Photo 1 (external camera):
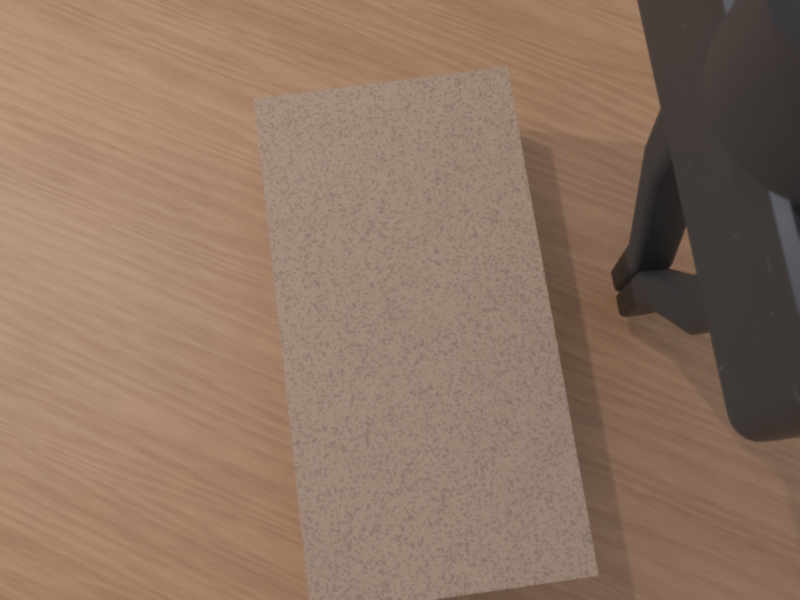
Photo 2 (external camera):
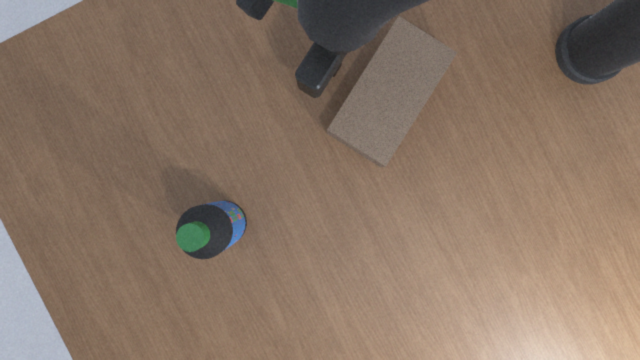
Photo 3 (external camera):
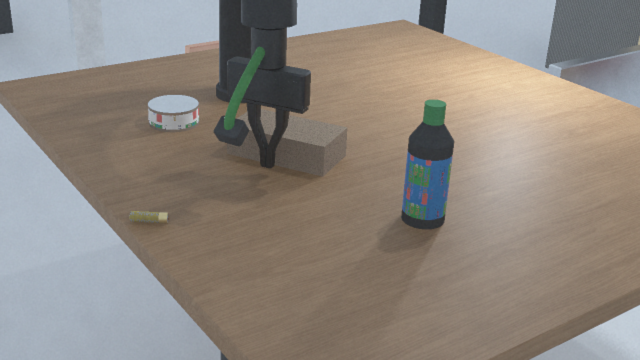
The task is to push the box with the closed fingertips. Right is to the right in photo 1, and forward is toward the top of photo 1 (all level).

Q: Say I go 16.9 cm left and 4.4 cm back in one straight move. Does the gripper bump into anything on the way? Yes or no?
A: Yes
